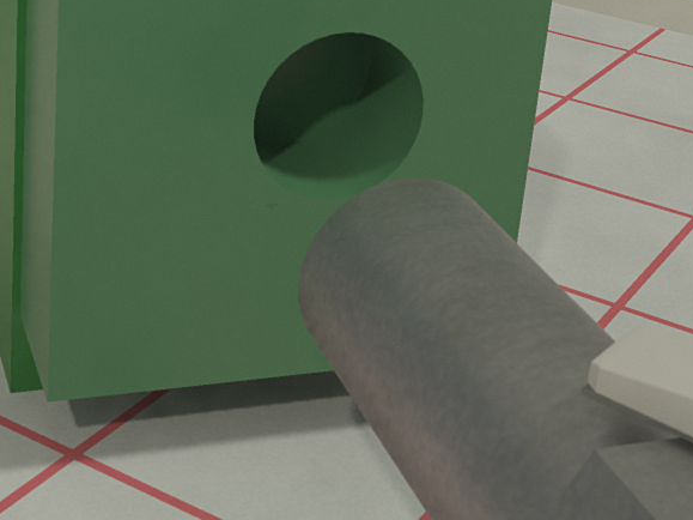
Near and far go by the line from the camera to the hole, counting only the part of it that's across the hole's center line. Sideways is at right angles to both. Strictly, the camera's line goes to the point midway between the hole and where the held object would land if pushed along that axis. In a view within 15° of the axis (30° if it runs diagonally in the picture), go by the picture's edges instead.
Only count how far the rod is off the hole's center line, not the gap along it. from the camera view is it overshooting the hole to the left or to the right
to the left
